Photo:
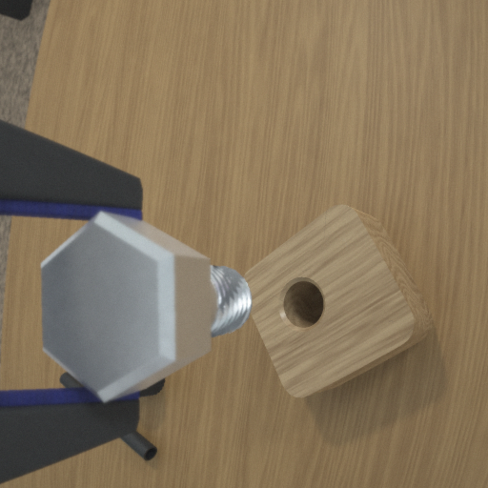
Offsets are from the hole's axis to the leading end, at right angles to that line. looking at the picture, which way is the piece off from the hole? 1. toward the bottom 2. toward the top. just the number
2
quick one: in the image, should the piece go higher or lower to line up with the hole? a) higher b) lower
b
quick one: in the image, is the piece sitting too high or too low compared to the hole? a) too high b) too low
a
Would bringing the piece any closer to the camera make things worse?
Yes
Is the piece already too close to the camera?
Yes
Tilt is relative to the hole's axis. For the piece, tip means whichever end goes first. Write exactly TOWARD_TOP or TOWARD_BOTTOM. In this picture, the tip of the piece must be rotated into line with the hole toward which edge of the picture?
TOWARD_BOTTOM
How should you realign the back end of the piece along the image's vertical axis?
Tilt it up
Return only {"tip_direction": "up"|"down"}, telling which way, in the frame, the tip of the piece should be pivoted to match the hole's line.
{"tip_direction": "down"}
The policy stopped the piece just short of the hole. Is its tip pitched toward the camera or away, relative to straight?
Its tip is pitched away from the camera.
